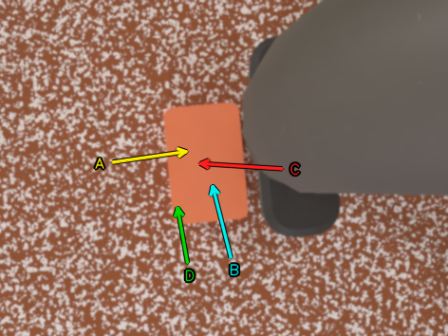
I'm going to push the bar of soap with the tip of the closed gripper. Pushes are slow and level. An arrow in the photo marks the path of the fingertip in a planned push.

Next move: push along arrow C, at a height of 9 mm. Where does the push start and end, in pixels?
From (281, 168) to (200, 163)

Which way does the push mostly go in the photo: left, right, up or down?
left

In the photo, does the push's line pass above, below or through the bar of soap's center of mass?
Through it

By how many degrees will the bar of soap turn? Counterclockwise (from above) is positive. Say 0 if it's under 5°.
0
